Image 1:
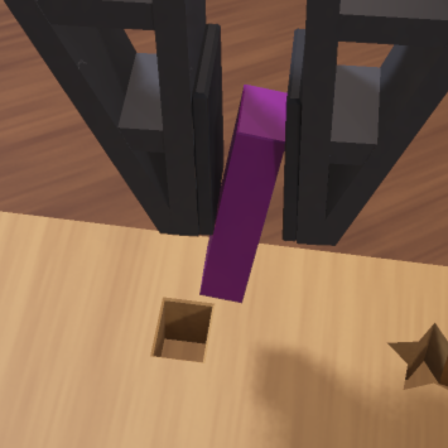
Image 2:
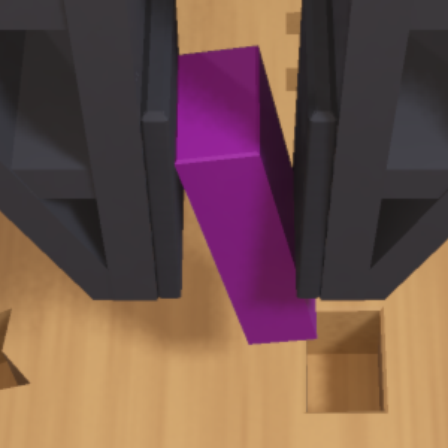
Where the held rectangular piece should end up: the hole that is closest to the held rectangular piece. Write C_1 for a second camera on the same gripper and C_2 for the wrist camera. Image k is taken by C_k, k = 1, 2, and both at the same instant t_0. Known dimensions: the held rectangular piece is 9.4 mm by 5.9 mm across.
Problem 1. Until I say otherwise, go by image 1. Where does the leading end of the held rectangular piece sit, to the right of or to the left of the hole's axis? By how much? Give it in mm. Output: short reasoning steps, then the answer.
Tip at (224, 275), hole at (183, 329)
Gap along the axis ≈ 12.8 mm
Pushed straight in, it lands at (220, 333)
Its miss has a component of 37.3 px to the right
Scale that way ≈ 6.85 px/mm
Offset = 37.3 / 6.85 = 5.4 mm
So: right, 5.4 mm
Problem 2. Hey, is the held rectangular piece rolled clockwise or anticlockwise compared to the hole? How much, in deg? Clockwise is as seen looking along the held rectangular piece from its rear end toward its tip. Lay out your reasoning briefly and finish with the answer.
Across its tip, its midline runs from (203, 271) to (245, 279)
Matched to the hole, that would run from (203, 270) to (245, 279)
So it's rolled about 1° anticlockwise
So: anticlockwise, 1°
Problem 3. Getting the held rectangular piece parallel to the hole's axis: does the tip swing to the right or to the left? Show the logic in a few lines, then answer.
Tip at (224, 275)
20 mm back along its center line: (251, 168)
If it were straight, that would be at (230, 167)
The difference has a component of 20.3 px to the right
At about 8.04 px/mm, that's 20.3 / 8.04 = 2.5 mm
Its rear end leans asin(2.5 / 20) = 7° that way, so its tip points to the left
So: right
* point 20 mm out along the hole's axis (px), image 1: (185, 234)
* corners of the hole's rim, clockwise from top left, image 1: (164, 299), (212, 305), (202, 361), (152, 354)
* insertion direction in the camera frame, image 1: [-0.06, 0.62, 0.78]
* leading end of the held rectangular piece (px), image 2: (282, 294)
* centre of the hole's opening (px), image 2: (344, 358)
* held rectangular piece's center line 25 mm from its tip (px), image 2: (227, 134)
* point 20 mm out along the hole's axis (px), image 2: (345, 249)
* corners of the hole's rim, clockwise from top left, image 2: (305, 309), (380, 308), (384, 409), (306, 410)
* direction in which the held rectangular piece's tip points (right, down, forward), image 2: [0.18, 0.49, 0.85]
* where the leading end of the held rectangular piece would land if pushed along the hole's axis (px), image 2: (286, 360)
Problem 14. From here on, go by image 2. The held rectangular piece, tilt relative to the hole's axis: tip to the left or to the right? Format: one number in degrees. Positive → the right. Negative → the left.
7
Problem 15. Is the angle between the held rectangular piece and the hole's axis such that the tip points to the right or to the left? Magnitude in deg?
right, 7°
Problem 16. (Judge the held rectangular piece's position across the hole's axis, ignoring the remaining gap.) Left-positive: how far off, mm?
5.5 mm
